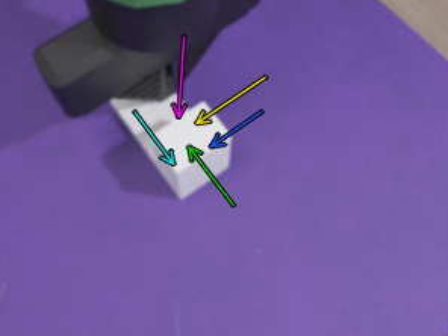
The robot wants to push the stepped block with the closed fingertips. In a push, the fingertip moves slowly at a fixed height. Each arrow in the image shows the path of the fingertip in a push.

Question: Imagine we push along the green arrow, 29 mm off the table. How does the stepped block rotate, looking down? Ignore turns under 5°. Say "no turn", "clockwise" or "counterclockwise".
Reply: no turn
